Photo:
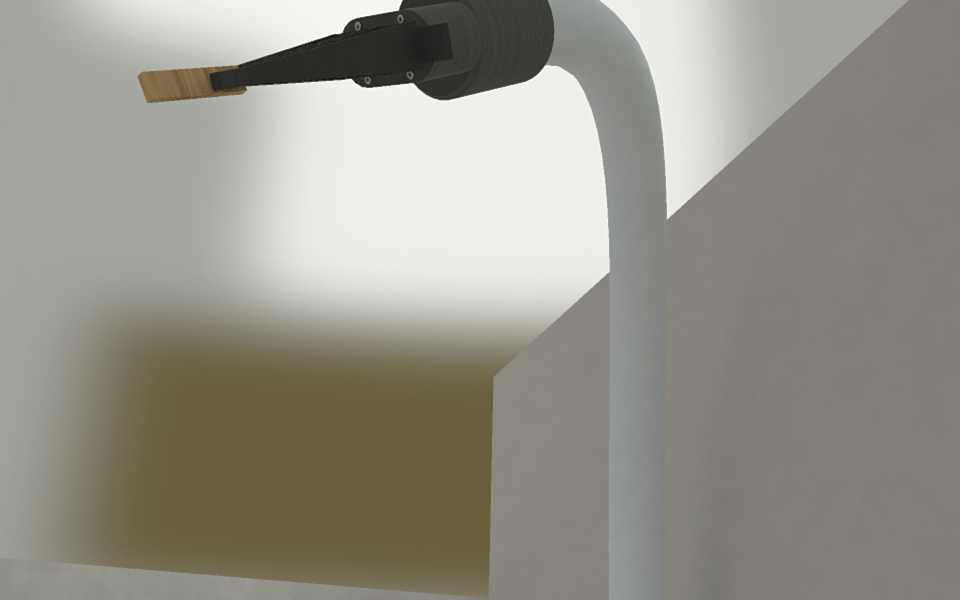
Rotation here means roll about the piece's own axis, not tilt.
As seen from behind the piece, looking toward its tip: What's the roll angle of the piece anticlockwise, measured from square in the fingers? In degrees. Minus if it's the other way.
-21
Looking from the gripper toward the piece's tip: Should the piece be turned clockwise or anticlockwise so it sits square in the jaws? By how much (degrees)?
anticlockwise, 21°
